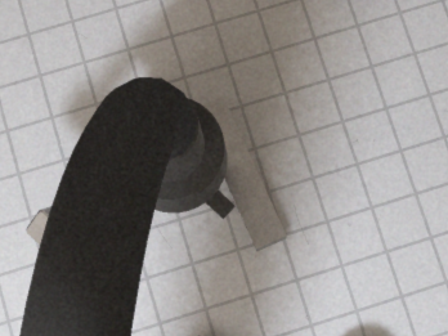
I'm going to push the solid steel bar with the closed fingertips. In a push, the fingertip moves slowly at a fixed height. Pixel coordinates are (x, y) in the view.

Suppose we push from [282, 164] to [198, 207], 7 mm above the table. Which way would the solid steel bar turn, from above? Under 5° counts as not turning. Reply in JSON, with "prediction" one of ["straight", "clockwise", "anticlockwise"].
{"prediction": "clockwise"}
